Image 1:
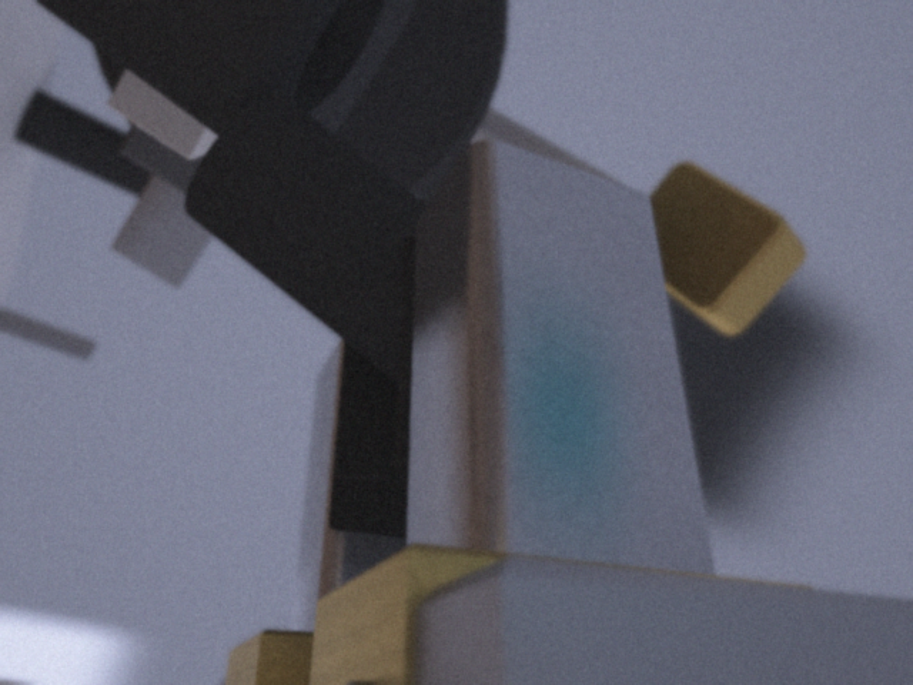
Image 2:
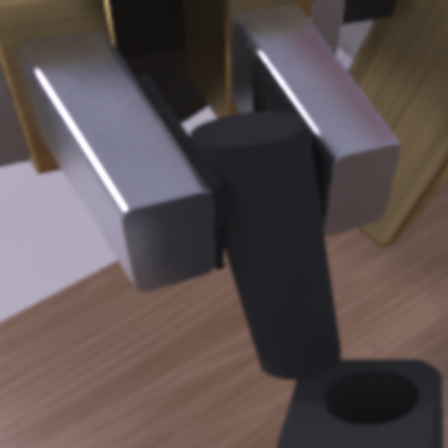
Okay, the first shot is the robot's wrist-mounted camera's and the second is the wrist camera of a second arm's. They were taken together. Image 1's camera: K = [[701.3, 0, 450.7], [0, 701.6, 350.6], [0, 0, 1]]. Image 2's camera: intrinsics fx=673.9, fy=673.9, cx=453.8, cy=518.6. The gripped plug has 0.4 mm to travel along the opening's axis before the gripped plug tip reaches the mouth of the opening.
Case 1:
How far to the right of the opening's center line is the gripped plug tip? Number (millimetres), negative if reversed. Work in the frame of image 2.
-12.1

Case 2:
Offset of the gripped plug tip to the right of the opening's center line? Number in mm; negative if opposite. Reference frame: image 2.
-12.1

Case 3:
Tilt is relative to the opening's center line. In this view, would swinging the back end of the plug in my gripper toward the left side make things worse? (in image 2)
Yes

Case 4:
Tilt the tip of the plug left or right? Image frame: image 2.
Left

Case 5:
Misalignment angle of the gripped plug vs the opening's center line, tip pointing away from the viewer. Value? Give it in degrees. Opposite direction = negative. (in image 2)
0.3

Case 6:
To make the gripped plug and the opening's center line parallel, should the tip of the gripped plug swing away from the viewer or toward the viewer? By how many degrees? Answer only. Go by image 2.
0.3° toward

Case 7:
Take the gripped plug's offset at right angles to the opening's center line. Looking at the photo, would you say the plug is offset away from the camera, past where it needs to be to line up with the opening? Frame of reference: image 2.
Yes

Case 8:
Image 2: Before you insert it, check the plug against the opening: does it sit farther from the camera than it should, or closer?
Farther
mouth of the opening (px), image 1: [340, 48]
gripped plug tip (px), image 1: [236, 156]
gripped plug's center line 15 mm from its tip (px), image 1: [350, 245]
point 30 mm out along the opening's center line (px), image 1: [543, 202]
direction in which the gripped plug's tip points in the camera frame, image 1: [-0.79, -0.61, -0.10]
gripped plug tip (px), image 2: [300, 357]
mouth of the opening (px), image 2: [371, 396]
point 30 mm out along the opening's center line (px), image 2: [354, 230]
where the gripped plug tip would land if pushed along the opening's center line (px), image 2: [301, 359]
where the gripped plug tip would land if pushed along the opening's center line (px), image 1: [232, 153]
